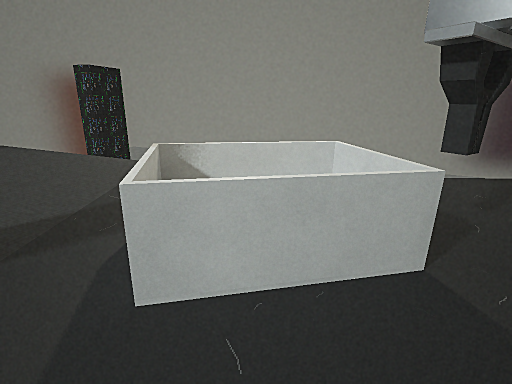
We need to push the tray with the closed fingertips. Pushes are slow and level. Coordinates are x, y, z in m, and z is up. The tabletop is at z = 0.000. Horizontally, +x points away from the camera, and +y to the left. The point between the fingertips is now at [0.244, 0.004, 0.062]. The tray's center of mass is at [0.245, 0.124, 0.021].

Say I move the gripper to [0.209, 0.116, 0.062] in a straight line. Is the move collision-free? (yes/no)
yes
